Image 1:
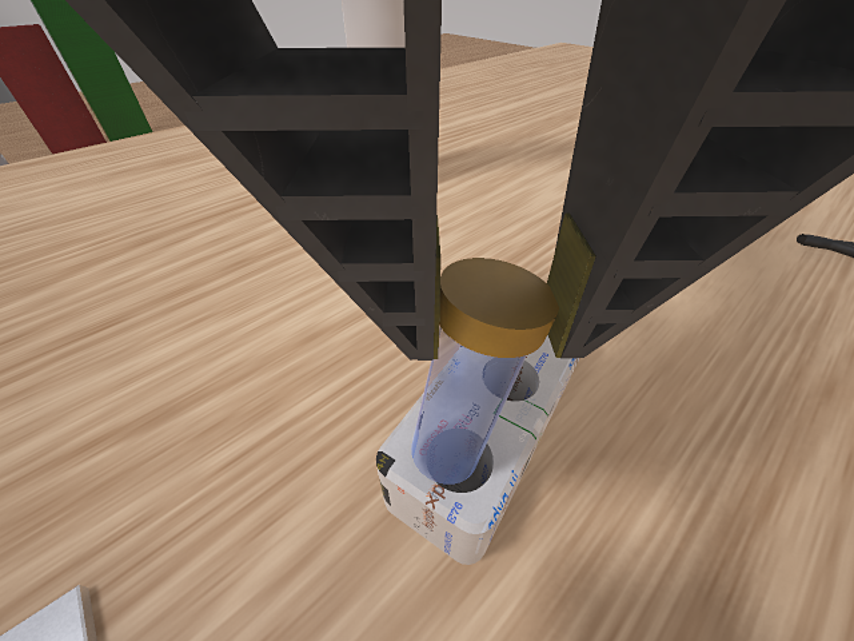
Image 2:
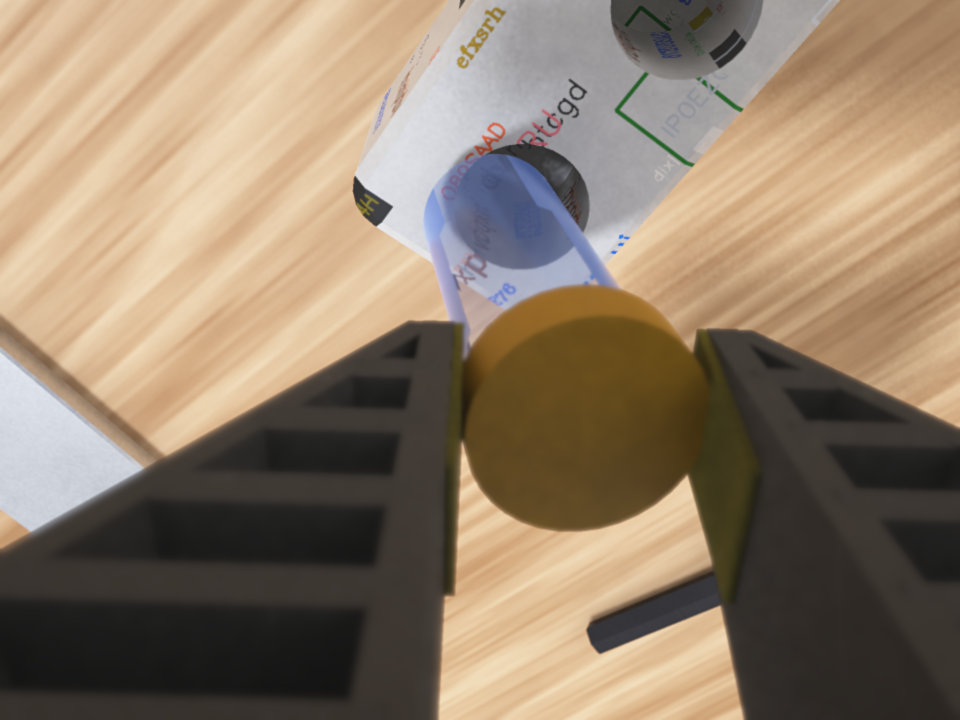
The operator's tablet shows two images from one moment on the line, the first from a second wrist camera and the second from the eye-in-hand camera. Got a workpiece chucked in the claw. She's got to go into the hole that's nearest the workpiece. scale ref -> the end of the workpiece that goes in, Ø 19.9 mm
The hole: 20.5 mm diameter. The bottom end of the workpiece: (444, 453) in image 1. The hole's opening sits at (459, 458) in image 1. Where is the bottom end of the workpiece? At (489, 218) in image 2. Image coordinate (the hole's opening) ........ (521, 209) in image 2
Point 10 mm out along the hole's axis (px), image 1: (461, 442)
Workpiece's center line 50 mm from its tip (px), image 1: (486, 327)
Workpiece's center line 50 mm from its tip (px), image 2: (566, 379)
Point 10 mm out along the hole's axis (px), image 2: (523, 237)
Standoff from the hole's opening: 3.6 mm
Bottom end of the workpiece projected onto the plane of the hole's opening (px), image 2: (489, 208)
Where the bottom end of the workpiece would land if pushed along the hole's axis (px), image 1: (443, 458)
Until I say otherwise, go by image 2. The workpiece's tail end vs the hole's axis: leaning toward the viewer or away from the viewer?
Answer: Toward
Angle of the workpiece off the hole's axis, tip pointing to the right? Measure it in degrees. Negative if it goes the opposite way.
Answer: -9
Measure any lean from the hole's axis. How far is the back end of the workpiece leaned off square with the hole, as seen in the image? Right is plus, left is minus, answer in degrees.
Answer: 9°
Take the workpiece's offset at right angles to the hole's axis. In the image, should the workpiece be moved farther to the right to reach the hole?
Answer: Yes
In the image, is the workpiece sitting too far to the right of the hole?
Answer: No
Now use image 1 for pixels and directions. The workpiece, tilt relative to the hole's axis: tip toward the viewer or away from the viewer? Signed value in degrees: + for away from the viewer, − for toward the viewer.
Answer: -6
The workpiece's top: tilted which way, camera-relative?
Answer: Away from the camera.
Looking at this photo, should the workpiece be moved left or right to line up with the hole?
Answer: It should be moved right.
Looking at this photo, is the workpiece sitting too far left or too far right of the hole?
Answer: It's sitting too far left.
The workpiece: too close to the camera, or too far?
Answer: Too close
